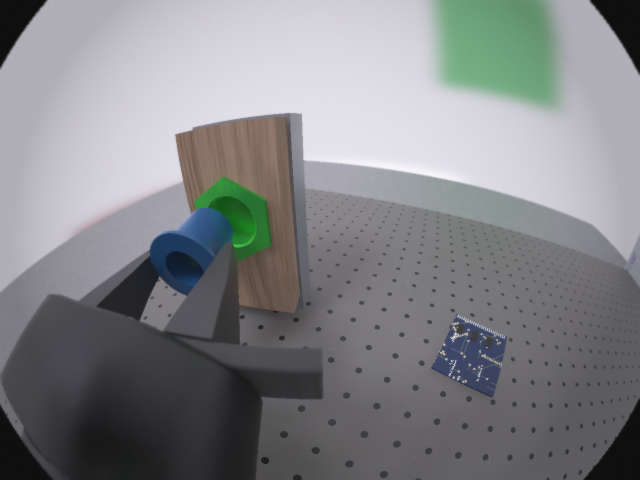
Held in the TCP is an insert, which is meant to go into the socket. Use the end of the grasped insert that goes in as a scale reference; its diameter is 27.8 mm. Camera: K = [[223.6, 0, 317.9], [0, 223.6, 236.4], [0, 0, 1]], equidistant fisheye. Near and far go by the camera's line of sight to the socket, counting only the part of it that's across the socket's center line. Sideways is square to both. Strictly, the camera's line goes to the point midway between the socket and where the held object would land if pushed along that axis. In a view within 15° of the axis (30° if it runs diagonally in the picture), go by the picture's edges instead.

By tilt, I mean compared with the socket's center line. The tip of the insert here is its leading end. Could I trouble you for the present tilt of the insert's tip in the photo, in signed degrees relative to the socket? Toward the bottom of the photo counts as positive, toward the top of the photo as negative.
-8°
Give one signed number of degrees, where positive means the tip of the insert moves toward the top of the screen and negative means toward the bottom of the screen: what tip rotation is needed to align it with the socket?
-8
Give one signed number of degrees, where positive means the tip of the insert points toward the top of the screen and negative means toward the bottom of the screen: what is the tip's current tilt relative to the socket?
8
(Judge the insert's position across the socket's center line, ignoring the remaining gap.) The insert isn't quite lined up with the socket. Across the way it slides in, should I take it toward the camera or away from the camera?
toward
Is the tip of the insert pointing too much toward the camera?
No
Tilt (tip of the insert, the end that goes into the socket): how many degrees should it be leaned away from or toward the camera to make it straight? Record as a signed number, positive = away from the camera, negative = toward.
-5°
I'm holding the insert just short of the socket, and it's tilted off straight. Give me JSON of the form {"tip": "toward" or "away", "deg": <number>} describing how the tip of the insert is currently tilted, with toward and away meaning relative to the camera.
{"tip": "away", "deg": 5}
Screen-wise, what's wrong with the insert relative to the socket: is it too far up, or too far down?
It's too far up on the screen.
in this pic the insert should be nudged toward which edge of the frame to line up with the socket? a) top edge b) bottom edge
b
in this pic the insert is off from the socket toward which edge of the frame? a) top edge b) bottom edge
a
